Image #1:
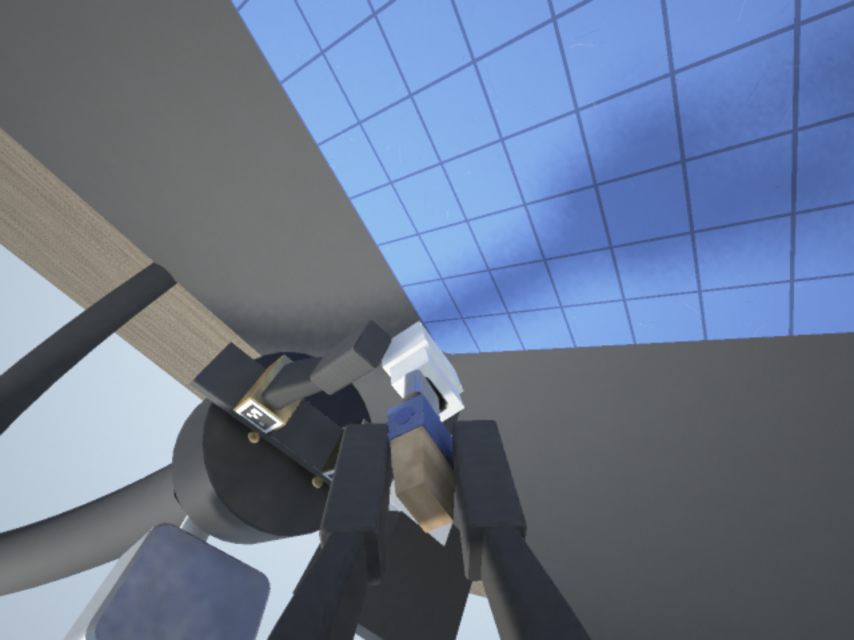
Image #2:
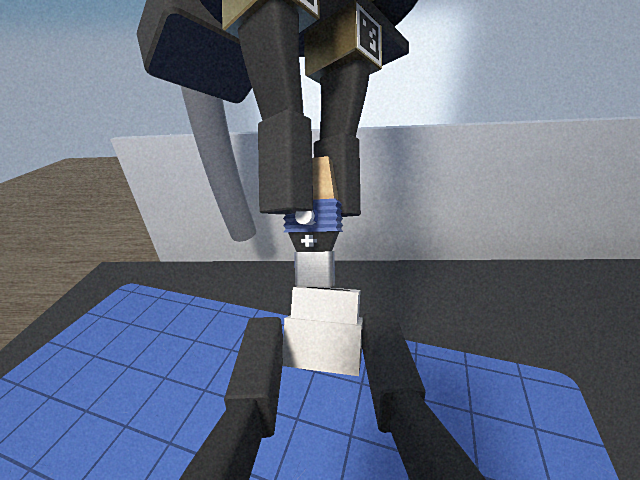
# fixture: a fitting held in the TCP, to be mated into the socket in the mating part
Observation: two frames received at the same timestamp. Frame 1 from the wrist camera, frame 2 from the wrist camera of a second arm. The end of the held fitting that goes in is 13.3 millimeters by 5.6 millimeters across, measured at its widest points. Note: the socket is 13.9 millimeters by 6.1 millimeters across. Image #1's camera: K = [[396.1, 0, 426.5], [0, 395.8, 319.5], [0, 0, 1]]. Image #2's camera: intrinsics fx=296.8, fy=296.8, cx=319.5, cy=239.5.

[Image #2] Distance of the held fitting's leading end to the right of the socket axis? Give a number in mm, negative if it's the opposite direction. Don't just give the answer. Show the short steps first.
Tip at (315, 285), socket at (328, 288)
Gap along the axis ≈ 0.7 mm
Pushed straight in, it lands at (314, 287)
Its miss has a component of 13.3 px left
Scale that way ≈ 2.98 px/mm
Offset = 13.3 / 2.98 = 4.5 mm
Answer: -4.5

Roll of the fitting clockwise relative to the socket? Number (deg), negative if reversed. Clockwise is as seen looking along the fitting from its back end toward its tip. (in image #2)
4

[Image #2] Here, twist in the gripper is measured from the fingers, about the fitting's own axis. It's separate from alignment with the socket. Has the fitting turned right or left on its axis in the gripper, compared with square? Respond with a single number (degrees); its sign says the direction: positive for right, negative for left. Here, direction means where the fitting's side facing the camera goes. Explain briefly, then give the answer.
Across its tip, its midline runs from (297, 285) to (333, 286)
Square in the fingers, that would run from (301, 284) to (329, 287)
So it's rolled about 28° right
Answer: 28

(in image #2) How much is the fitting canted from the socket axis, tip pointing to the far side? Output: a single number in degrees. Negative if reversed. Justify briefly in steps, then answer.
If it were straight, the fitting would be seen about 86° from end-on
It's seen about 81° from end-on
Its back end leans 86 - 81 = 5° to the near side, so its tip points to the far side
Answer: 5

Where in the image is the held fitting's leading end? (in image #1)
(421, 387)

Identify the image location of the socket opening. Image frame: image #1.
(429, 396)

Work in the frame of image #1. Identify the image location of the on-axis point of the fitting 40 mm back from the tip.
(424, 499)

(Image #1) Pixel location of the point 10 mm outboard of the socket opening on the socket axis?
(434, 417)

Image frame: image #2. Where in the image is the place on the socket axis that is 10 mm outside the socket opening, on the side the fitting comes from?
(330, 258)

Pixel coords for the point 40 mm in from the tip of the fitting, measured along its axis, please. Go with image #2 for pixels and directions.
(312, 167)

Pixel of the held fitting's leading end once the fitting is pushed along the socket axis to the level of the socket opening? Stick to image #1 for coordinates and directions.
(421, 386)
